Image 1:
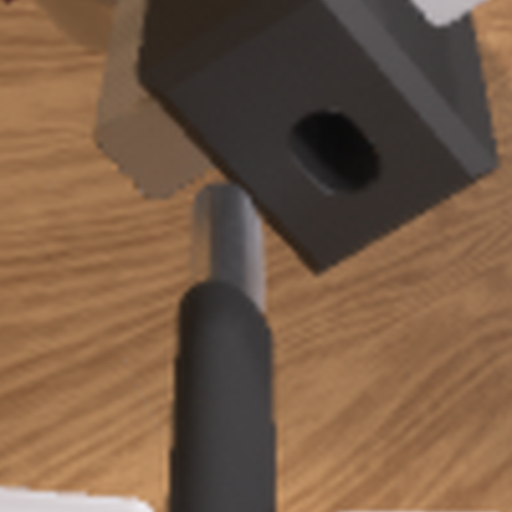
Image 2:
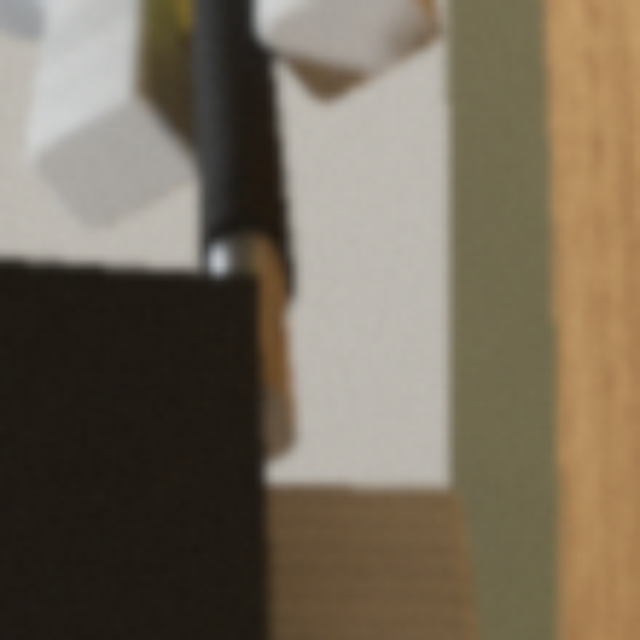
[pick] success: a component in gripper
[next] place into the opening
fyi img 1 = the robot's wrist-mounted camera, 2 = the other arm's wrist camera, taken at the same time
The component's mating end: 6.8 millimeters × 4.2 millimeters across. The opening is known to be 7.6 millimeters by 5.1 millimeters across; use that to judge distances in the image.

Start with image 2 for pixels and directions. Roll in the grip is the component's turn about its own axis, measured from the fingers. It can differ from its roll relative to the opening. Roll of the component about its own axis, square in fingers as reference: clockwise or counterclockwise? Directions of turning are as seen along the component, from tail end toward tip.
Counterclockwise

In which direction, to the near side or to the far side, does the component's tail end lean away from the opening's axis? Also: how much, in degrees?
1° to the far side

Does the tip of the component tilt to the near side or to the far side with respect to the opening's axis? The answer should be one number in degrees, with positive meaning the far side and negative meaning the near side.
-1

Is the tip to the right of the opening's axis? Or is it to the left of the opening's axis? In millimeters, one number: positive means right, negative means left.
+9.5

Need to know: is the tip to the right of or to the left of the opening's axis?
Right

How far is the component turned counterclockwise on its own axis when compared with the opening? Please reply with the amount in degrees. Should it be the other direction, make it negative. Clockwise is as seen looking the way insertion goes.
-16

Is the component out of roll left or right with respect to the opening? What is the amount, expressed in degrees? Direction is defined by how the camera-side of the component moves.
16° left

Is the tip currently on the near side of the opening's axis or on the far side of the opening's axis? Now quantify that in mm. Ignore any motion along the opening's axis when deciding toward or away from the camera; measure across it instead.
0.3 mm to the far side
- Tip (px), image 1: (228, 215)
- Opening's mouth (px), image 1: (334, 153)
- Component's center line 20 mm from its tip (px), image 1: (224, 387)
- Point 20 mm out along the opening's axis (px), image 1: (340, 322)
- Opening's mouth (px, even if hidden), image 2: (88, 420)
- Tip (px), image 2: (257, 424)
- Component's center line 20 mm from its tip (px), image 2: (245, 219)
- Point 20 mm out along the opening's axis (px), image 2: (103, 213)
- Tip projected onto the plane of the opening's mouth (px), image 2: (257, 427)
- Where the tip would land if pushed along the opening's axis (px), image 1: (228, 214)

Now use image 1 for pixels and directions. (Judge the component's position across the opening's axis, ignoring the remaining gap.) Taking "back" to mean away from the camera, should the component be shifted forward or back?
forward

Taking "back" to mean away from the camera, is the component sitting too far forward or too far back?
too far back
